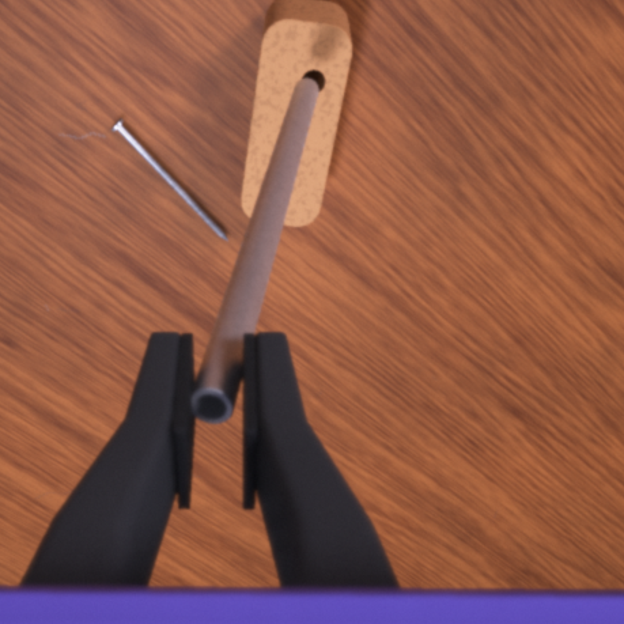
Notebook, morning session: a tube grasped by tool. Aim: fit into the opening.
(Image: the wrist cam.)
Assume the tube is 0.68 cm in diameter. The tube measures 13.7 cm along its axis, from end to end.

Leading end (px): [306, 91]
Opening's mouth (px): [313, 82]
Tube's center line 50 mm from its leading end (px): [283, 166]
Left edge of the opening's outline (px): [301, 82]
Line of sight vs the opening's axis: 19°
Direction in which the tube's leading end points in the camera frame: [0.18, -0.63, 0.75]
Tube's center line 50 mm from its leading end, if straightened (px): [306, 170]
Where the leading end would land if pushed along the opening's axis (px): [306, 68]
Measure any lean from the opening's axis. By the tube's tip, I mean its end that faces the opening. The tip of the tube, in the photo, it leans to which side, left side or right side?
right
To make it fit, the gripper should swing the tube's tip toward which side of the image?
Left
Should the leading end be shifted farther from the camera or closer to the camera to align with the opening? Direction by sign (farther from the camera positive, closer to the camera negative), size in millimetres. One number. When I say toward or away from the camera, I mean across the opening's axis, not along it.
4.0
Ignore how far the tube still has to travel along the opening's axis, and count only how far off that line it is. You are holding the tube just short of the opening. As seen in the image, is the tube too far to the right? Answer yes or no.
No
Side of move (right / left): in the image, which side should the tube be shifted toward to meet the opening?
Right
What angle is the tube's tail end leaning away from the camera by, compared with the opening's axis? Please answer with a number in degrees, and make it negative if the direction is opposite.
-1
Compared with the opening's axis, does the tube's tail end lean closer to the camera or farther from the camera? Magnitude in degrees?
Closer, 1°
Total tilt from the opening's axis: 6°
